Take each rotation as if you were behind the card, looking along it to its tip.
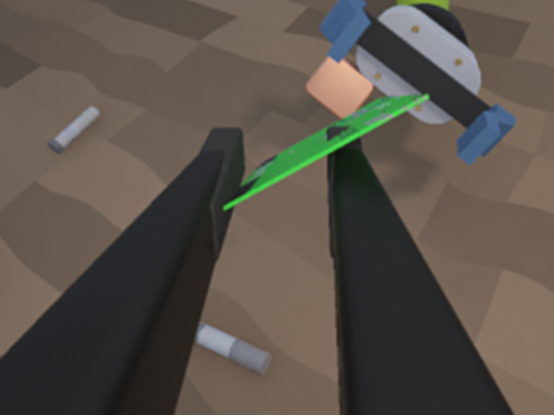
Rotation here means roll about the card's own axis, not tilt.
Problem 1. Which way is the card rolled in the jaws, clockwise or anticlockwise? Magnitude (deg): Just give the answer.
28° anticlockwise
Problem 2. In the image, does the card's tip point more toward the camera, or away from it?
Away
